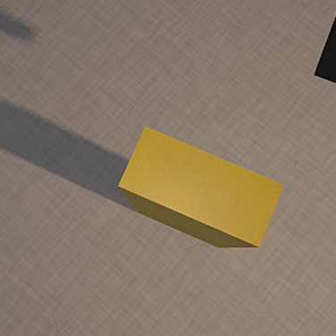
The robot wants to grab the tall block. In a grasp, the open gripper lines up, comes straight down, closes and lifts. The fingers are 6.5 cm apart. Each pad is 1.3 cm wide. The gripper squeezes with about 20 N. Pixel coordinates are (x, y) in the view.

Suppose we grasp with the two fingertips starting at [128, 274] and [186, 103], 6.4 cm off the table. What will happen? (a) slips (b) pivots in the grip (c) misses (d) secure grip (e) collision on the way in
d
